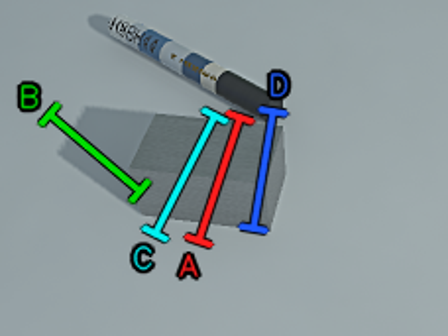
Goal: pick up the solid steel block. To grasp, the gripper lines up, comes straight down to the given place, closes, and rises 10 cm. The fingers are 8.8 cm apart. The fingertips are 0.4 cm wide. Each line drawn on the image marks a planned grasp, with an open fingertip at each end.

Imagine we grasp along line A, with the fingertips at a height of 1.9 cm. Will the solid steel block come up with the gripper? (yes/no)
yes
